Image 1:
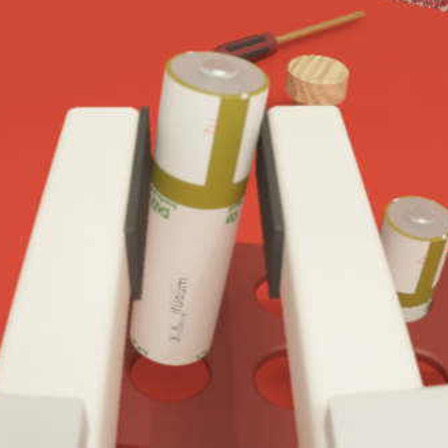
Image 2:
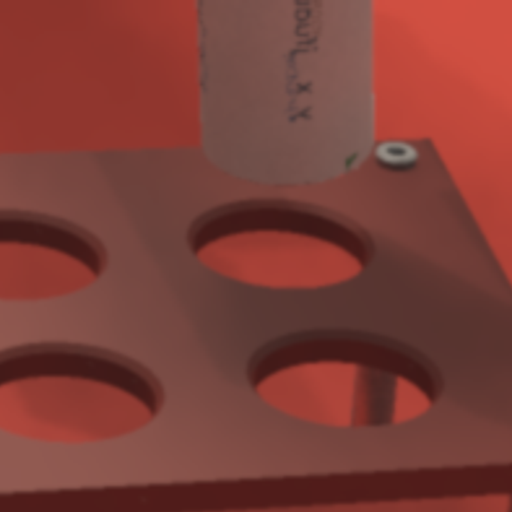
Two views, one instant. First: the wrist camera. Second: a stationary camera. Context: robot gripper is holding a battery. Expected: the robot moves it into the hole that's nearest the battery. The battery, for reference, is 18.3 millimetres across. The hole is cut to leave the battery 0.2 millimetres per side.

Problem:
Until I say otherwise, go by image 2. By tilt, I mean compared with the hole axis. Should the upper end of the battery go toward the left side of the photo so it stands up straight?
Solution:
No

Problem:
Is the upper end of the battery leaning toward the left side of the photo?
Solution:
Yes

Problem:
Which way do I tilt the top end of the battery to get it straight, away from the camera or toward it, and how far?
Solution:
Away from the camera, 4 degrees
